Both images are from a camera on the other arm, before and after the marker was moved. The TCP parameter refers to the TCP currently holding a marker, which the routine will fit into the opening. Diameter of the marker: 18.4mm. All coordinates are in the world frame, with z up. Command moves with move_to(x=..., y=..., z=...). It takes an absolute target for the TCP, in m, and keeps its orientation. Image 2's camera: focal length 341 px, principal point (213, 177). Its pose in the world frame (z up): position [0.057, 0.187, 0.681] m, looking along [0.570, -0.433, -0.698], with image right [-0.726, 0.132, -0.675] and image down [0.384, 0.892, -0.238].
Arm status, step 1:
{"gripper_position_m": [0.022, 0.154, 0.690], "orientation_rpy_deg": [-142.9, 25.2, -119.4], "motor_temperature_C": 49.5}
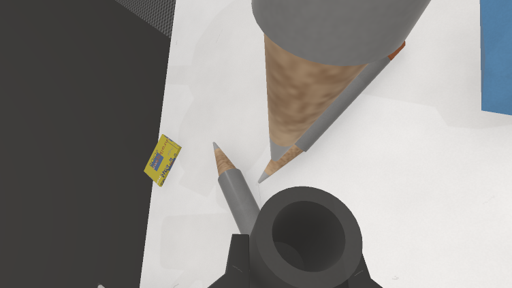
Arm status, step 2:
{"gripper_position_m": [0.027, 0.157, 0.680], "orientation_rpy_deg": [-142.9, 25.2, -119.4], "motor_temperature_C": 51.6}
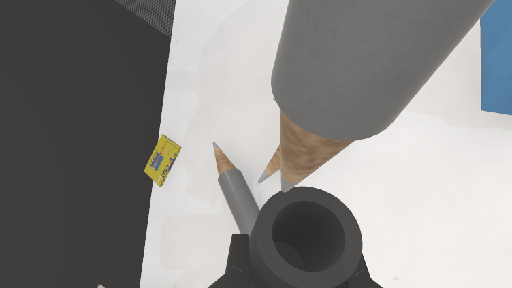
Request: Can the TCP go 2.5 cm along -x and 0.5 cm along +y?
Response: move_to(x=0.002, y=0.162, z=0.680)

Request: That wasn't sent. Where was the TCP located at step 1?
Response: [0.022, 0.154, 0.690]

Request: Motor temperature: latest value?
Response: 51.6 C
